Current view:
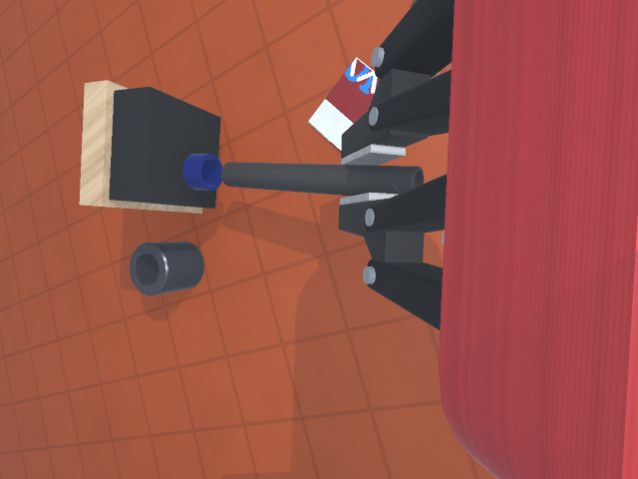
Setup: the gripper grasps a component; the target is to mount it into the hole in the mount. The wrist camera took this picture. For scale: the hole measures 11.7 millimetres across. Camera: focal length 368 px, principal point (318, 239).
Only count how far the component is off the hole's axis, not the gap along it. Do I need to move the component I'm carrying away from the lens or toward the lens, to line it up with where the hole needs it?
I need to move it toward the lens.
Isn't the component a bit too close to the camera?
No
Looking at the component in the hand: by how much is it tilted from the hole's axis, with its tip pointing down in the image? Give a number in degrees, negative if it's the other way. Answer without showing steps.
-1
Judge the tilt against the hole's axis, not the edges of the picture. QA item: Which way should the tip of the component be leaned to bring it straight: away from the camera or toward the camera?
The tip should be leaned 9° toward the camera.
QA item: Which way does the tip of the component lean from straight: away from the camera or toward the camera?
The tip leans 9° away from the camera.
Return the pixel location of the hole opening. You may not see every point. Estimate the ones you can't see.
(211, 172)
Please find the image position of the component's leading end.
(230, 174)
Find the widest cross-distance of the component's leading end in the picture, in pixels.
25 px
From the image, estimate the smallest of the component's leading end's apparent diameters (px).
18 px
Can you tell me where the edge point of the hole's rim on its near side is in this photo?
(201, 172)
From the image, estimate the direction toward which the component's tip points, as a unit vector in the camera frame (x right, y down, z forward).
[-0.83, -0.13, 0.55]
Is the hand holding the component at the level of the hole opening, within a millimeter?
No
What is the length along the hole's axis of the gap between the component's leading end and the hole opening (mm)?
6 mm
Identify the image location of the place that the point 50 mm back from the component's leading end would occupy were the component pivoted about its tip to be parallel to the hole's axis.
(339, 176)
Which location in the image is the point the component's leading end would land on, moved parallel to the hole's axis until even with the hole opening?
(219, 174)
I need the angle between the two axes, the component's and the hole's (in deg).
9 deg
